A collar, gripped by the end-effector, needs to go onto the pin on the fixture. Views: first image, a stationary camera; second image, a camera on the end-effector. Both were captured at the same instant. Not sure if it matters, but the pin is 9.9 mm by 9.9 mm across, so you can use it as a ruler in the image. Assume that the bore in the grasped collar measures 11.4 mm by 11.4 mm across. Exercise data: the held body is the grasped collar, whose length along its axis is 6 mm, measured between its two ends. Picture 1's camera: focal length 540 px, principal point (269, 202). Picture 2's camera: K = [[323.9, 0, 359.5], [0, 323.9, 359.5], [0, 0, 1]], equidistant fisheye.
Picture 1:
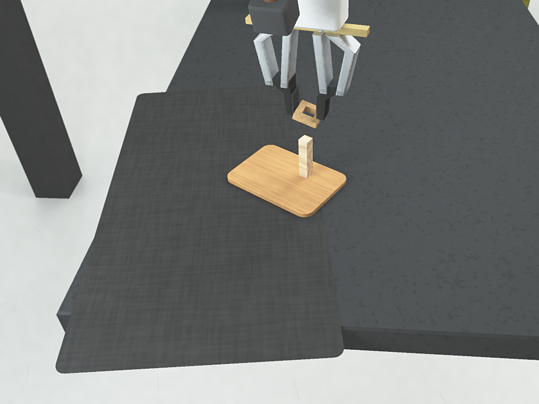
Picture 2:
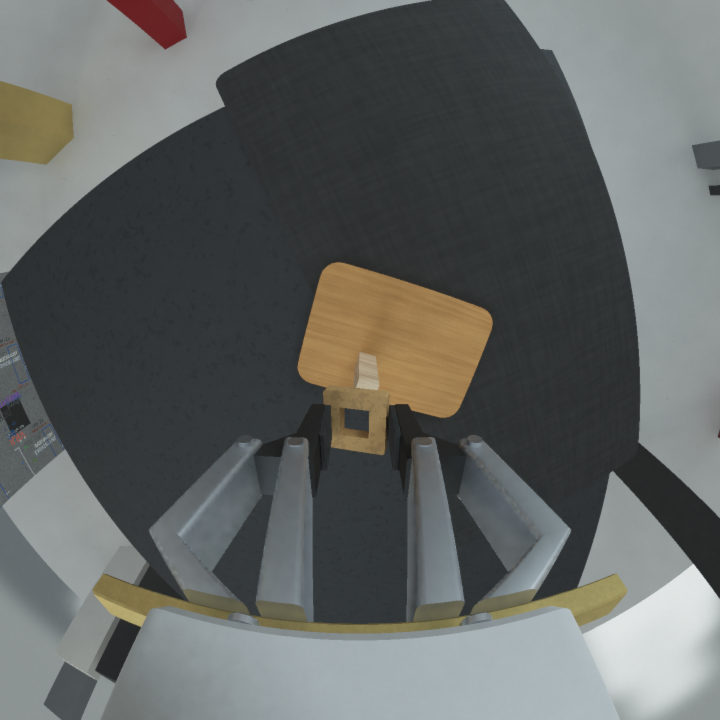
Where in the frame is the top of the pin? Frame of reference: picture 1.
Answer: (305, 138)

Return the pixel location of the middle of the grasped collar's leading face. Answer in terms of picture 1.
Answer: (308, 116)

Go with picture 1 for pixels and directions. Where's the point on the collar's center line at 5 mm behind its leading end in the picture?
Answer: (309, 112)

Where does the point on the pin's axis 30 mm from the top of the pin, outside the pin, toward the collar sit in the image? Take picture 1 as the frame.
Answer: (305, 111)

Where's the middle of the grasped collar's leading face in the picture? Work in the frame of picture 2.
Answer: (358, 416)

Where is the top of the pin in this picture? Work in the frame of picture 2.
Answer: (365, 391)

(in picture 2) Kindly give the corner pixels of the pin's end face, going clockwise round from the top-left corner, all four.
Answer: (358, 379), (379, 385), (373, 403), (352, 398)

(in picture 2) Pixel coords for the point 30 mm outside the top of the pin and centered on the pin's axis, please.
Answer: (366, 424)

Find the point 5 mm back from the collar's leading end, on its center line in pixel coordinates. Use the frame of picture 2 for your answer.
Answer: (354, 422)

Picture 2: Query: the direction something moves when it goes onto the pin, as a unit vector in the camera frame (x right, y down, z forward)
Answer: [0.01, -0.32, 0.95]

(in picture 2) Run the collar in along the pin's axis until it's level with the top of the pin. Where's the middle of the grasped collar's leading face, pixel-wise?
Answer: (359, 389)

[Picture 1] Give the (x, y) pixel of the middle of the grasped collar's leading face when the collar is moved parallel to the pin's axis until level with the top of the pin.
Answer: (308, 140)

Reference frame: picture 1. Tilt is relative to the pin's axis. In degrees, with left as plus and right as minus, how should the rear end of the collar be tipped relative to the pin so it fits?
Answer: +13°

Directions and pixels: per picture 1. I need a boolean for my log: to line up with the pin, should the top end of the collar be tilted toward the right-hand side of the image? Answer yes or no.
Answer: no

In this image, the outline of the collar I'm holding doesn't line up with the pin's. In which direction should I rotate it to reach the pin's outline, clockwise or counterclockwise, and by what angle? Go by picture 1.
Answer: Clockwise, 16°.

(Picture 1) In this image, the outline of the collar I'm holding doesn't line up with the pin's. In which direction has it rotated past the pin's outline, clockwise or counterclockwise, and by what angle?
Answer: Counterclockwise, 16°.

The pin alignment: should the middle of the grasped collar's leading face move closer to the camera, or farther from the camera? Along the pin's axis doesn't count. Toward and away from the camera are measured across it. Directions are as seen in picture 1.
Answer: Farther

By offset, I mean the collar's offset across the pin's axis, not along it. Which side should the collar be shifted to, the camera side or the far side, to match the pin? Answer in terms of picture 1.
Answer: The far side, 2.1 mm.

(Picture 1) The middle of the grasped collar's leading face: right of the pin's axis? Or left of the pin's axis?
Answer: Right

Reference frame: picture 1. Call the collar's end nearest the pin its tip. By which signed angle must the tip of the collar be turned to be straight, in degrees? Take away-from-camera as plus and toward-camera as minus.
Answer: -9°

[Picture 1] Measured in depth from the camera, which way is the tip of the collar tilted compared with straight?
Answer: Away from the camera

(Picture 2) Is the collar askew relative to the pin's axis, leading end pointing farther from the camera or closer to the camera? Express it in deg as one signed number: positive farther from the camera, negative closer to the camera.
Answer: +4

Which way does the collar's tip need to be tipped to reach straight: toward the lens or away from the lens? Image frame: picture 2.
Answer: Toward the lens, by 4°.
